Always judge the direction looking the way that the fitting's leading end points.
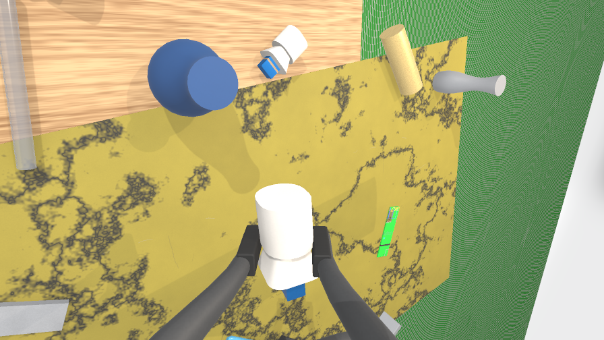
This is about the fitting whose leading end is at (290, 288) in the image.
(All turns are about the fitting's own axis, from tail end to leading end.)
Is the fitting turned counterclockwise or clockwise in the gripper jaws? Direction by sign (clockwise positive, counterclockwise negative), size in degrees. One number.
-23
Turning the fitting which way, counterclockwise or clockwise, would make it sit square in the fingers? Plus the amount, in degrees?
Clockwise, 23 degrees
